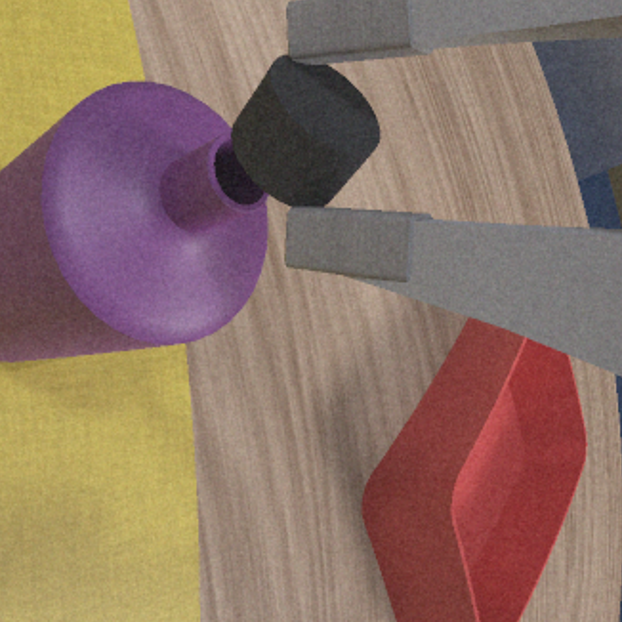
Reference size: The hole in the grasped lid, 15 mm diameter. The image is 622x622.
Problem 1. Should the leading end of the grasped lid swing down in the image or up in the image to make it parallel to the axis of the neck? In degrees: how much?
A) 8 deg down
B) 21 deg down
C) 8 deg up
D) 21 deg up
D

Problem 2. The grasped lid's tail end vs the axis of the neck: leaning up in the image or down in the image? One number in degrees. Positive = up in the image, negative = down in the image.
21
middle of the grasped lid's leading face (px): (284, 159)
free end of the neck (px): (241, 171)
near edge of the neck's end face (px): (212, 184)
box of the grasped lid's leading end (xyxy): [230, 111, 334, 211]
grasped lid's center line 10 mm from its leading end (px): (319, 112)
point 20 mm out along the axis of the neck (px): (325, 129)
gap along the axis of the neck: 1.04 cm
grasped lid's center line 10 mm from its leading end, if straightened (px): (329, 136)
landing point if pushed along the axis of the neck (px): (242, 178)
